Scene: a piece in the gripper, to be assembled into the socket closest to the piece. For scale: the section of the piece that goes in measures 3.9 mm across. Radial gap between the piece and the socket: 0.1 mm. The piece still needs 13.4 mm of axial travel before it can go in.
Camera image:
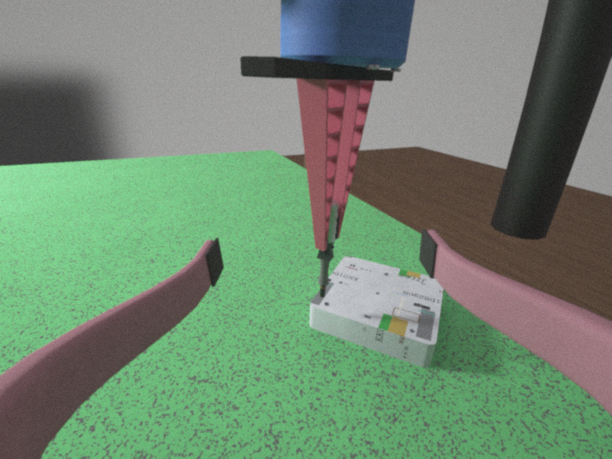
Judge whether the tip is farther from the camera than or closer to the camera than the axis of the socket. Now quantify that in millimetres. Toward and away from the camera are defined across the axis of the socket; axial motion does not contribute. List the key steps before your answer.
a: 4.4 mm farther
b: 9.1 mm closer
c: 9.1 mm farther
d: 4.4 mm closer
Tip at (322, 295), socket at (327, 303)
Gap along the axis ≈ 13.4 mm
Pushed straight in, it lands at (321, 311)
Its miss has a component of 8.5 px closer to the camera
Scale that way ≈ 0.93 px/mm
Offset = 8.5 / 0.93 = 9.1 mm
Final answer: b

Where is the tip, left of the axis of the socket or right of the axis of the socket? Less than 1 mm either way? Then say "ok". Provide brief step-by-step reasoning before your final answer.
Tip at (322, 295), socket at (327, 303)
Gap along the axis ≈ 13.4 mm
Pushed straight in, it lands at (321, 311)
Its miss has a component of 5.3 px left
Scale that way ≈ 1.45 px/mm
Offset = 5.3 / 1.45 = 3.7 mm
Final answer: Left
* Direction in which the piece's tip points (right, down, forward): [-0.04, 0.90, 0.43]
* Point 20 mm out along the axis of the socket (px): (328, 280)
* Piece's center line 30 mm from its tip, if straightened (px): (324, 256)
